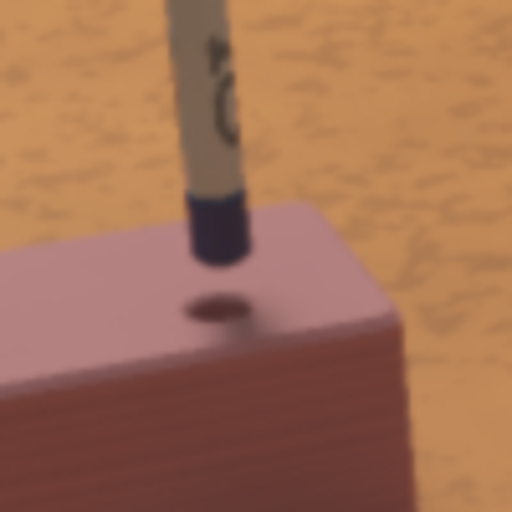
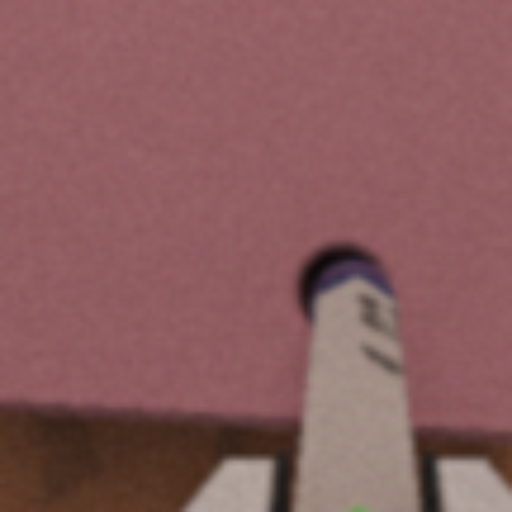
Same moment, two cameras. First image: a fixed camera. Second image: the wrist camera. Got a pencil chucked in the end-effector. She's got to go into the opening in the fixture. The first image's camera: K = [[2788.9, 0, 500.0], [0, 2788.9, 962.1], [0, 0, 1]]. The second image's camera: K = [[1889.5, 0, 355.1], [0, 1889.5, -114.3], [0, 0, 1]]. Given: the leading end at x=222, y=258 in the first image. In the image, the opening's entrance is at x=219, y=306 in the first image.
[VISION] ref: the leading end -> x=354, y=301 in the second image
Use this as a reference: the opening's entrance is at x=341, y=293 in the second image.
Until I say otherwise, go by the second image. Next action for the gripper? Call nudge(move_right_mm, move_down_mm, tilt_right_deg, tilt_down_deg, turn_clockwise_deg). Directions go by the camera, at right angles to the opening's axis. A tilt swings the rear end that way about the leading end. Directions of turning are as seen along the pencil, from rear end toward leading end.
nudge(-1.4, 0.0, 0, -3, 0)
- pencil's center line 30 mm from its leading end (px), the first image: x=200, y=47
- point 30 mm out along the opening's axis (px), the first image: x=193, y=97
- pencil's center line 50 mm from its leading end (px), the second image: x=354, y=418
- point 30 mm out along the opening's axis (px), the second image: x=339, y=335
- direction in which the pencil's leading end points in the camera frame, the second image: [0.00, 0.04, 1.00]
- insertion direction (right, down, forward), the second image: [0.00, 0.09, 1.00]
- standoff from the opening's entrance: 6.9 mm
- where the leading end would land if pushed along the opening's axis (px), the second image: x=354, y=293
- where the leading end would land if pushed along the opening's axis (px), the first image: x=228, y=304

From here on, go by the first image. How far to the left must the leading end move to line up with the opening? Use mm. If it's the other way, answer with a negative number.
+1.3

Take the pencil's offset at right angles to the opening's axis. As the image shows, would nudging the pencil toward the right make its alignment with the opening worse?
Yes
